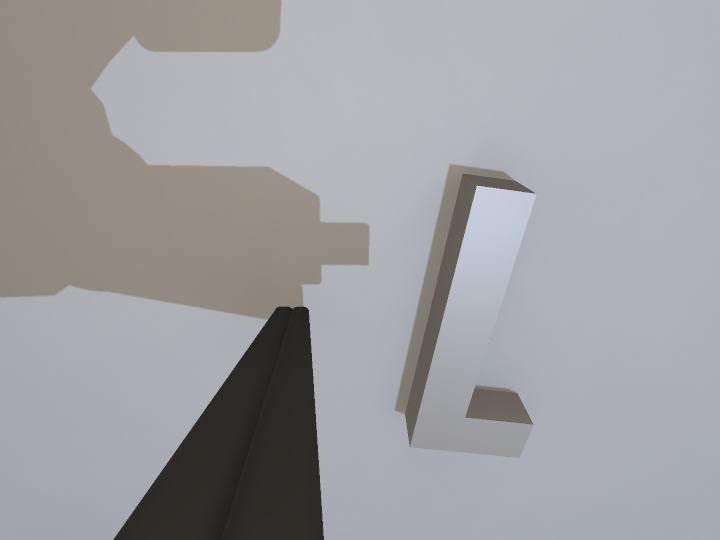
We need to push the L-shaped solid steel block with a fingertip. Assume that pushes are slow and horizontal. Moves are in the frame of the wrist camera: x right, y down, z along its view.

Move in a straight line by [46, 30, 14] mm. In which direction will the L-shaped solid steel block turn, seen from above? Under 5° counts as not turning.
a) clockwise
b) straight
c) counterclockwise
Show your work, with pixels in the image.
The push goes from [294, 323] to [448, 413].
In the image, it goes mostly right.
The center of mass is at [464, 347].
The push's line passes below the center of mass.
Pushing right, below the center of mass, turns it counterclockwise.
Answer: c

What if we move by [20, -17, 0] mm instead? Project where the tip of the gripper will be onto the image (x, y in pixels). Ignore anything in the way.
[364, 263]
